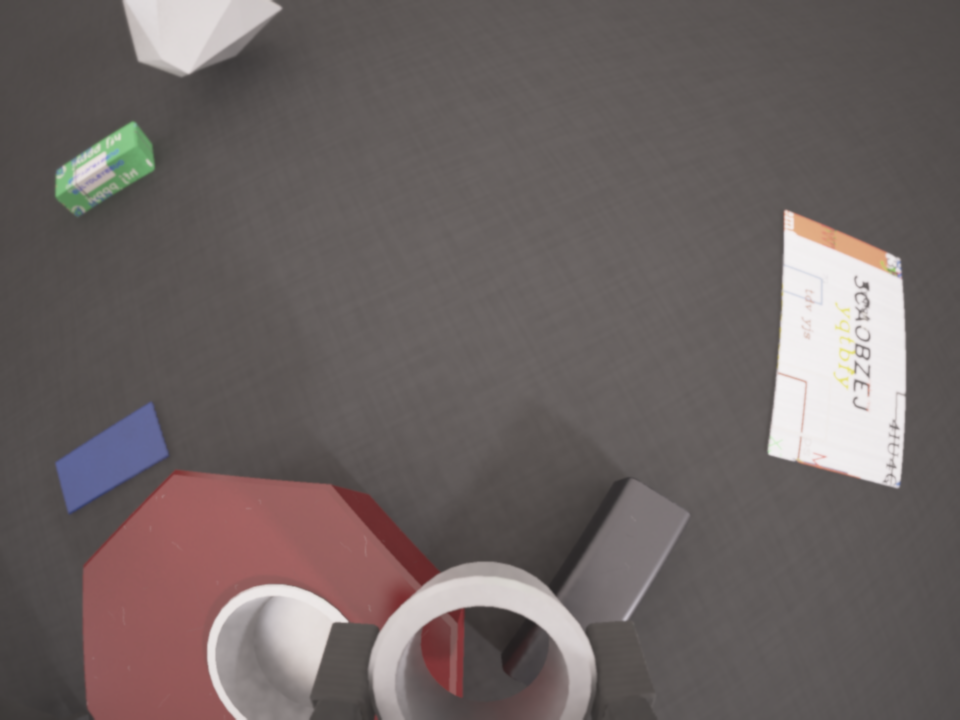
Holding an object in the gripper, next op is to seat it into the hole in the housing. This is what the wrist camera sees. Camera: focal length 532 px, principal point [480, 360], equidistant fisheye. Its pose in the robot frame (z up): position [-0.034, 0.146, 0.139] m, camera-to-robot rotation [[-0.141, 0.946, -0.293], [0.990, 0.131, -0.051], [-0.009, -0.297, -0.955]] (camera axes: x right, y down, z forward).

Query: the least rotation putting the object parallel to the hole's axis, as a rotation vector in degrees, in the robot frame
[-1, 0, 0]
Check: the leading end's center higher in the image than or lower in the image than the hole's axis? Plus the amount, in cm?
0.95 cm higher
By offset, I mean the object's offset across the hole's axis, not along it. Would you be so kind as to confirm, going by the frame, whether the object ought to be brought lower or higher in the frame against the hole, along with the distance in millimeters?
Lower, 9.5 mm
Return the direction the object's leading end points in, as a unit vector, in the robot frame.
[0.00, 0.01, -1.00]
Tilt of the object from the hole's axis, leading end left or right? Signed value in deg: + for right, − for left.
1
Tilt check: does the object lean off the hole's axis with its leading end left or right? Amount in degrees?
1° right
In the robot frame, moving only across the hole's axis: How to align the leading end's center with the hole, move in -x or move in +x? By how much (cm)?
1.49 cm +x
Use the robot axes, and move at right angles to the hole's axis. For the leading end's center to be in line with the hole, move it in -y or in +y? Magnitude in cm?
3.73 cm -y
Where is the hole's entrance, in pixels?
[283, 669]
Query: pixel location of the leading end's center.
[484, 643]
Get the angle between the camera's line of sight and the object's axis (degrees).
13
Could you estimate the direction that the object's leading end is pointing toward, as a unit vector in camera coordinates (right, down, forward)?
[0.02, 0.30, 0.95]
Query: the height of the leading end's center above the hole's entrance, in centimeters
0.59
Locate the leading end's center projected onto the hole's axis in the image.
[272, 677]
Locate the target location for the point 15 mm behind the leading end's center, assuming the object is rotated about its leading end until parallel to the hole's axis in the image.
[484, 666]
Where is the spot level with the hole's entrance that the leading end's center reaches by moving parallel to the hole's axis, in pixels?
[484, 636]
